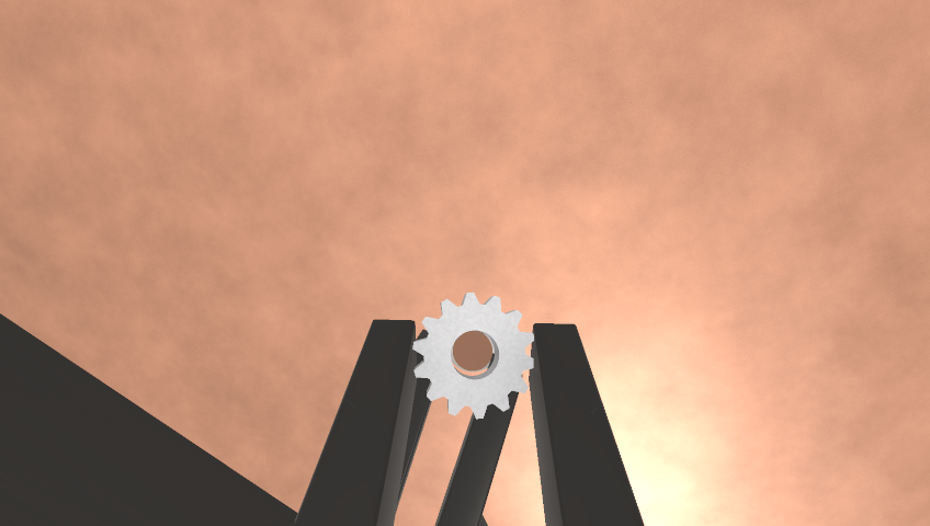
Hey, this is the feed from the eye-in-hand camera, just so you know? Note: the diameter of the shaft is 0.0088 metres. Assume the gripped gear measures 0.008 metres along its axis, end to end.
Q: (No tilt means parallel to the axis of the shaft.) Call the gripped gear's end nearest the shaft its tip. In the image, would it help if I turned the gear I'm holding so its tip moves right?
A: Yes
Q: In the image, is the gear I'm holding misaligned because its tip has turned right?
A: No
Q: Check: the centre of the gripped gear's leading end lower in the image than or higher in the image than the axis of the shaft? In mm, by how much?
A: Lower, 0.2 mm
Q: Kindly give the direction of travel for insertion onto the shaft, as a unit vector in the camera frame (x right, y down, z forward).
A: [0.02, 0.11, 0.99]
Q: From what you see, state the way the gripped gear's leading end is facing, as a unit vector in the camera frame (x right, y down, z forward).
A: [-0.07, 0.11, 0.99]
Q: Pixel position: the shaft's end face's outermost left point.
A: [452, 350]
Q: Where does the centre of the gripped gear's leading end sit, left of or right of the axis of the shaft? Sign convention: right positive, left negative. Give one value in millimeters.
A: -0.1
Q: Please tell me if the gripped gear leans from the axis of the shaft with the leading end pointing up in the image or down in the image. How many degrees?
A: 0°
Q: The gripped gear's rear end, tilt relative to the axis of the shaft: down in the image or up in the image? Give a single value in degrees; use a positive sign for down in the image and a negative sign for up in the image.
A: 0
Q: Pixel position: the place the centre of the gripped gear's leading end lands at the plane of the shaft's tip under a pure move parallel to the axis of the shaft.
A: [472, 351]
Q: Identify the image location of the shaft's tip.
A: [472, 350]
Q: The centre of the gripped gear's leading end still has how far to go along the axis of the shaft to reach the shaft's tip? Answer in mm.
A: Hard to tell when looking along the axis: probably 0 to 9 mm. A look from the side would help.
